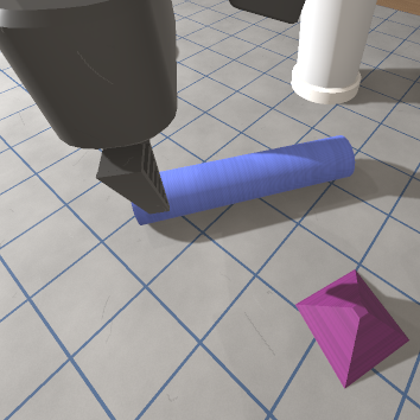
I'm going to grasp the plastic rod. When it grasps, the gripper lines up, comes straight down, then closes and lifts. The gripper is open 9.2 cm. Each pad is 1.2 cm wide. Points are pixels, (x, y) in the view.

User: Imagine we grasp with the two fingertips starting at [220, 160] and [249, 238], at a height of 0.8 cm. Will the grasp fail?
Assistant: No.
